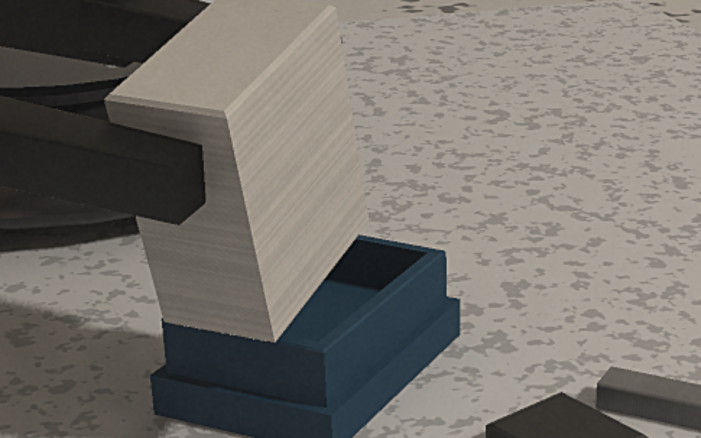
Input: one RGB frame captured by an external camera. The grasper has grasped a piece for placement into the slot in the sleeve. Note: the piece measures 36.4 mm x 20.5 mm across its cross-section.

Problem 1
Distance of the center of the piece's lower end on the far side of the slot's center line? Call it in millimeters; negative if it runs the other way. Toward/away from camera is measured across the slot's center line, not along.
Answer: -11

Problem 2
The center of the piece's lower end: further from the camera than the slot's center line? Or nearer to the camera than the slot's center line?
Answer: nearer

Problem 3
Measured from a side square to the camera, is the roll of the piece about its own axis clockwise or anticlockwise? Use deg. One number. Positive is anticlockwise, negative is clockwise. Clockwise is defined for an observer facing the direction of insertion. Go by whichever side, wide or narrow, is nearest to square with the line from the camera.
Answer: -34

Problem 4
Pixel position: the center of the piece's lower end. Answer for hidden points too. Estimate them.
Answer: (271, 272)

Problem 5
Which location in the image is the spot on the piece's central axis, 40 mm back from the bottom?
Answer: (228, 66)

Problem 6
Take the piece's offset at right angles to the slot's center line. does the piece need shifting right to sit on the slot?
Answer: yes

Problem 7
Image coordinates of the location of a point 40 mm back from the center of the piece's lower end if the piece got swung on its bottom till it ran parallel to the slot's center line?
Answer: (257, 45)

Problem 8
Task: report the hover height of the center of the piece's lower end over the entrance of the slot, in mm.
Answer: 7 mm

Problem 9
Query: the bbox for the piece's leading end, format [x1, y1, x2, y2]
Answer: [170, 209, 364, 342]

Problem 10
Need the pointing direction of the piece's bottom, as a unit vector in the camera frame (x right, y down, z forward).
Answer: [0.02, 0.78, 0.63]

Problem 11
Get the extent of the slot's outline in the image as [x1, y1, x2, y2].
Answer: [183, 229, 427, 341]

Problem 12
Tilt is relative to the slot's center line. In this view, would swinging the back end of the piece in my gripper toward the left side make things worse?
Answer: Yes

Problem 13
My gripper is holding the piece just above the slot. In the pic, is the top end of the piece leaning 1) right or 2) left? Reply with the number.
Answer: 2

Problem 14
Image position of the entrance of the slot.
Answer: (311, 281)

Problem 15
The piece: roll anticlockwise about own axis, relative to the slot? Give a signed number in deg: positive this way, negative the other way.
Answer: 2

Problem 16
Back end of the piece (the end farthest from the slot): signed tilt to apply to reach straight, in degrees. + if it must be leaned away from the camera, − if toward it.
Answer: 11°

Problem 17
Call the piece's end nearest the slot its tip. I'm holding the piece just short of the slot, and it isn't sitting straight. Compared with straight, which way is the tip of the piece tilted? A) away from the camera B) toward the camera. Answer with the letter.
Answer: A

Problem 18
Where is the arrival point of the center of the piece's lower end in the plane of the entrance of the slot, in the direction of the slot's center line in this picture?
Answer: (273, 308)

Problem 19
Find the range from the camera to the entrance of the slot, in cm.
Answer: 29.1 cm

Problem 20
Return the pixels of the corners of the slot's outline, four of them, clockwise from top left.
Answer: (183, 313), (306, 229), (427, 252), (318, 341)

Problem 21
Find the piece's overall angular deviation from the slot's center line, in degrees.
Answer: 13 degrees
